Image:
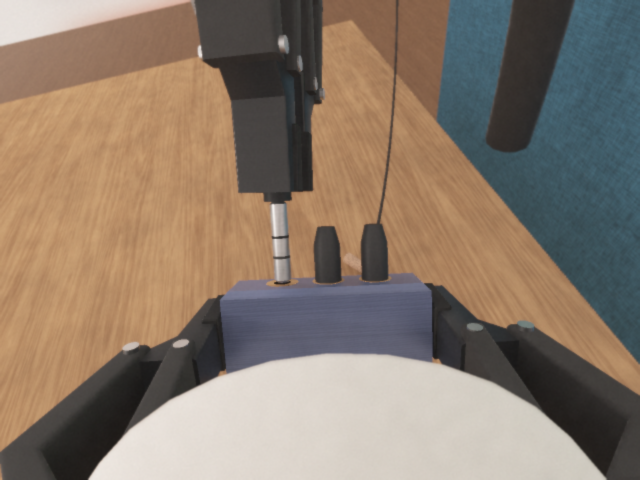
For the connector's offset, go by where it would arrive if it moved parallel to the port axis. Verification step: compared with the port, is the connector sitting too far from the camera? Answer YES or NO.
NO
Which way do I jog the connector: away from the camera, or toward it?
away
